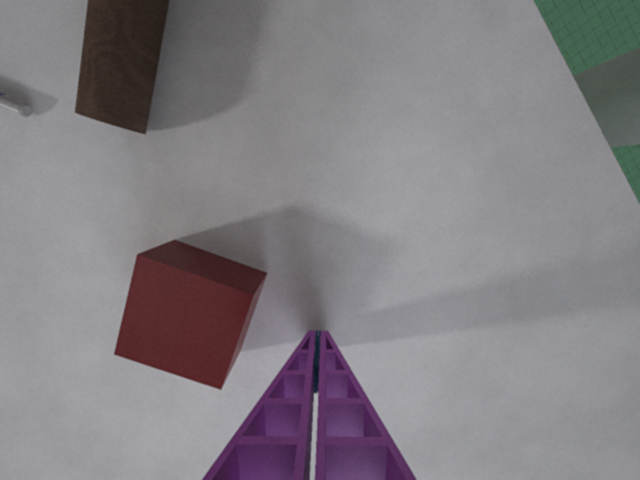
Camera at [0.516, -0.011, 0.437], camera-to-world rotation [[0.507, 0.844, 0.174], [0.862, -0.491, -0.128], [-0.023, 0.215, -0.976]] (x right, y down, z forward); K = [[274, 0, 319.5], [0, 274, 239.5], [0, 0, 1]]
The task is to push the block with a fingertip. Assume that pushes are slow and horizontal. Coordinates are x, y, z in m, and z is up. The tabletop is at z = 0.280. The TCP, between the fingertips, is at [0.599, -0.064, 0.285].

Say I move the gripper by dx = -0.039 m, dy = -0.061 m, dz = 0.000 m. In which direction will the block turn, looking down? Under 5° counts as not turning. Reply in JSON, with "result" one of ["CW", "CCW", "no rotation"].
{"result": "CW"}

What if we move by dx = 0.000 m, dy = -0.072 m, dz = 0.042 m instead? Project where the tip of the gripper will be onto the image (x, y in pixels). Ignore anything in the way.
[192, 455]
